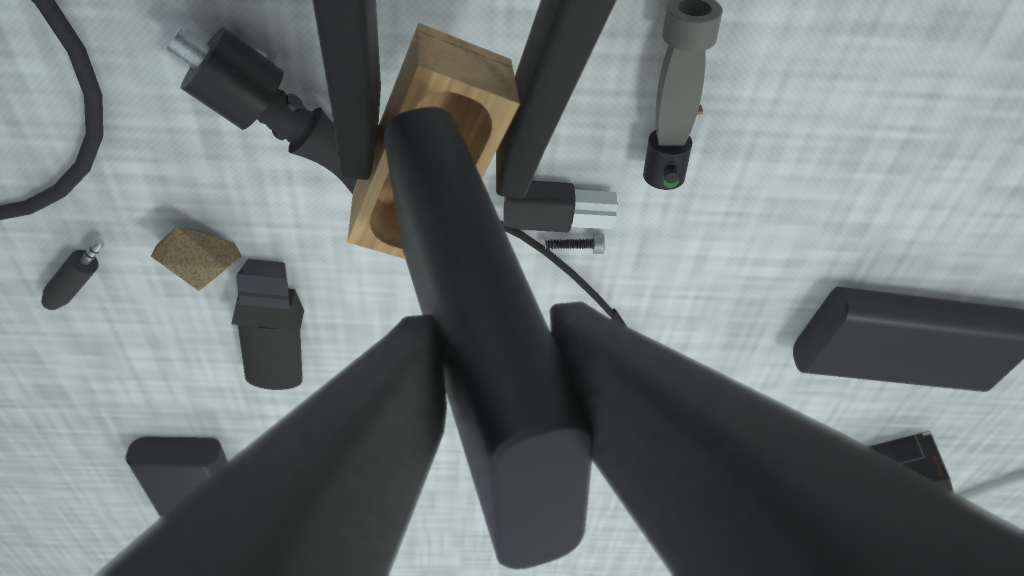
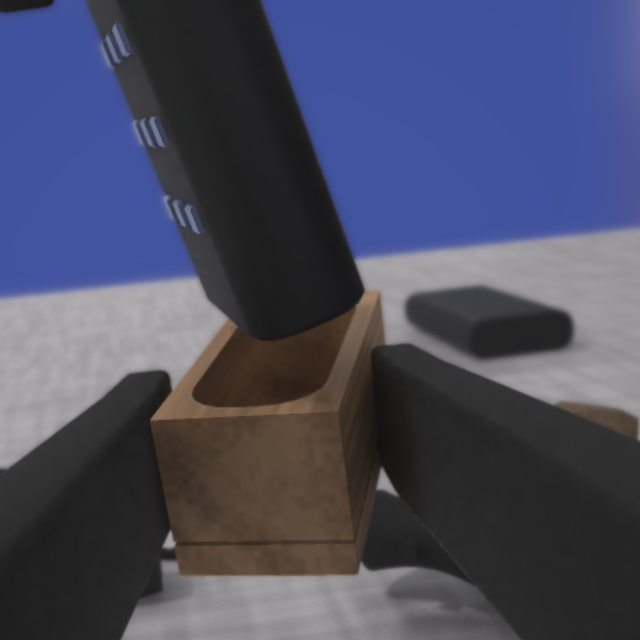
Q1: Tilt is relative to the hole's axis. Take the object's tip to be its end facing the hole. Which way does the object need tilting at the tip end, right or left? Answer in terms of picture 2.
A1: Left
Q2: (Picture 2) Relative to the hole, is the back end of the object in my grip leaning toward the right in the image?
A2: No
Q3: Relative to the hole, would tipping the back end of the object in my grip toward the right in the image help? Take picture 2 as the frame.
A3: Yes
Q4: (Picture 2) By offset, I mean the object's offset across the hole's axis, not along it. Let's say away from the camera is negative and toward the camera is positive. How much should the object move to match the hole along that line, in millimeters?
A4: -2.4 mm
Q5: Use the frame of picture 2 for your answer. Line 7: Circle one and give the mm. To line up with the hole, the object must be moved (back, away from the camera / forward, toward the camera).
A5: Back, away from the camera, 2.4 mm
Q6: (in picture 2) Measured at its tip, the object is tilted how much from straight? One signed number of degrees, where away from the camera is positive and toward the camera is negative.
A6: -2°
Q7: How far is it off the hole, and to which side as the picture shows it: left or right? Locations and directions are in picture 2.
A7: 0.7 mm to the right
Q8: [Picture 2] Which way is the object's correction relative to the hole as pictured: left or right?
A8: Left
